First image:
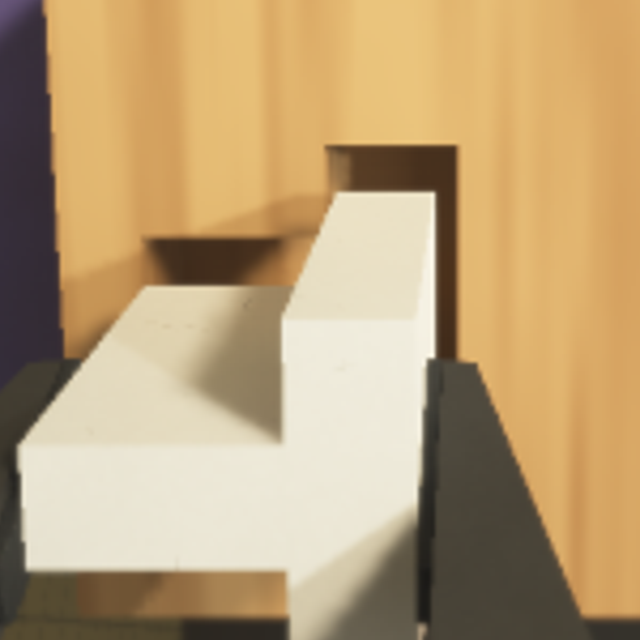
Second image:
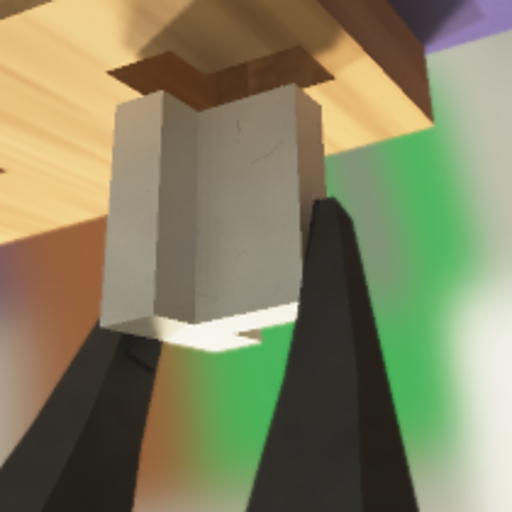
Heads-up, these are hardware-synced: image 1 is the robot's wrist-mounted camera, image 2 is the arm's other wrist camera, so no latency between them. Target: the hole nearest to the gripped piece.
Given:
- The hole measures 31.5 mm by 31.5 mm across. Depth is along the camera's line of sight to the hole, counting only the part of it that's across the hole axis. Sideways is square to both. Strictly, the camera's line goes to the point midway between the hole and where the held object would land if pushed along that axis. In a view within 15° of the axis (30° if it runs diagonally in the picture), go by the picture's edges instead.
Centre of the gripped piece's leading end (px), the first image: (291, 332)
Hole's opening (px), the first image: (301, 299)
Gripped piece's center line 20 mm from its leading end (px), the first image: (257, 416)
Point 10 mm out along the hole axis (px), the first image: (287, 334)
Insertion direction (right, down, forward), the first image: [0.00, -0.17, 0.99]
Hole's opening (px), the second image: (240, 86)
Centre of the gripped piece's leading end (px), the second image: (237, 115)
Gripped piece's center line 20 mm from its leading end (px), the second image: (238, 225)
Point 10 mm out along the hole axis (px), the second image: (240, 137)
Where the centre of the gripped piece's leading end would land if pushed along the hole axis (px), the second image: (237, 83)
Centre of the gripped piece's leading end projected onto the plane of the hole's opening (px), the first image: (299, 310)
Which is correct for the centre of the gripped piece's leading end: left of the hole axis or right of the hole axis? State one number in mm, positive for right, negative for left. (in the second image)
-0.5
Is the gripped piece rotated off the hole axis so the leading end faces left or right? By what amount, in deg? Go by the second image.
0°
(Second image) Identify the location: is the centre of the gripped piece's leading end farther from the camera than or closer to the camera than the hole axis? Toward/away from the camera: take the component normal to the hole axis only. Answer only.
Closer
